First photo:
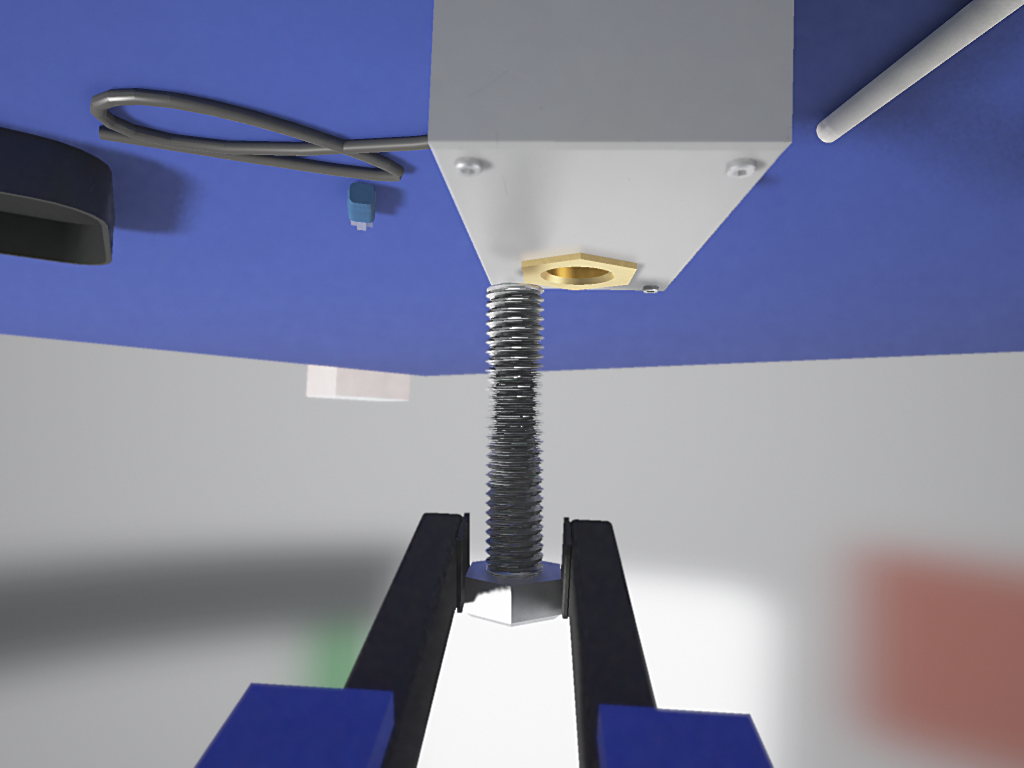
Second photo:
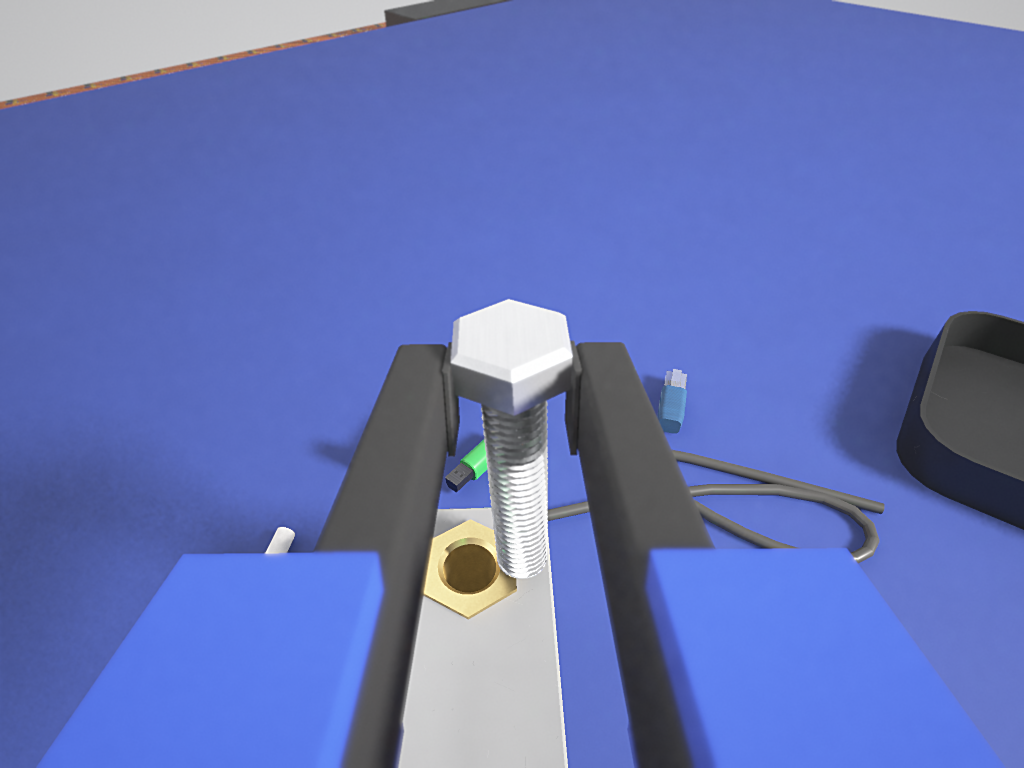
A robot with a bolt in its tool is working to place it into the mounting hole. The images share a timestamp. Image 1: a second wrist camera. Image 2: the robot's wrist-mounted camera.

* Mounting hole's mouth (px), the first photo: (577, 276)
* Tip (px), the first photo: (515, 288)
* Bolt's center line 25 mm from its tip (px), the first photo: (514, 380)
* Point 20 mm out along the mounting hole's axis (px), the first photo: (574, 350)
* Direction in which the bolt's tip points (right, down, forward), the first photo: [0.00, -1.00, 0.02]
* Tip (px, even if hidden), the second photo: (522, 557)
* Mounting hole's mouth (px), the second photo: (469, 565)
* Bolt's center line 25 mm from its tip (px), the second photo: (519, 508)
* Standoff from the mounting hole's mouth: 4 mm
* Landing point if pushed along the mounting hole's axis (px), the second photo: (522, 563)
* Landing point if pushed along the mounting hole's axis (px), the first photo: (515, 275)
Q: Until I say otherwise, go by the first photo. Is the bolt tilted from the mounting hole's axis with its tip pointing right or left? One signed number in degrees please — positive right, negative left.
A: -2
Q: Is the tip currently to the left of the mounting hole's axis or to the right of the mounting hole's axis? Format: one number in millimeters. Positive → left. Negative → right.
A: 17
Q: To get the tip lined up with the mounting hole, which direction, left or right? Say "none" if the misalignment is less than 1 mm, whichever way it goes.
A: Right
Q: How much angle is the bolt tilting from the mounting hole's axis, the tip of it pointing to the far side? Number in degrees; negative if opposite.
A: -2
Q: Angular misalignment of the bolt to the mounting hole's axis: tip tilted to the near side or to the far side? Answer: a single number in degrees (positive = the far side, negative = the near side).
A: -2
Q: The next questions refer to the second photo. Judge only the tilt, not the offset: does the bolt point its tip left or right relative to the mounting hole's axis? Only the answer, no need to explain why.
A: Right
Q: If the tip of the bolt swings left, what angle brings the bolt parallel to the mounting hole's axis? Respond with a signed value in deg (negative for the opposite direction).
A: 2
